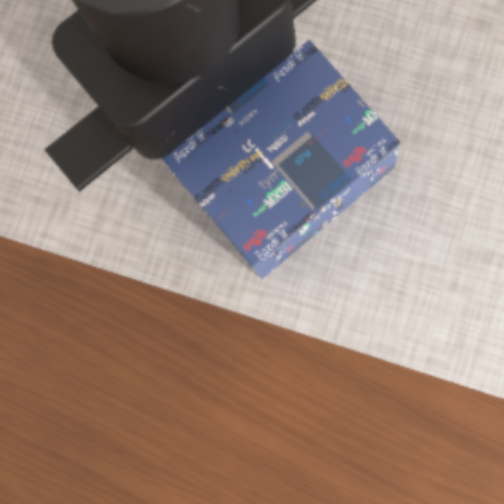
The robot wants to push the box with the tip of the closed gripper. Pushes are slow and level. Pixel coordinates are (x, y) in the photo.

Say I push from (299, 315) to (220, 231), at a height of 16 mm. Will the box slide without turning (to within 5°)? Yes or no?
No
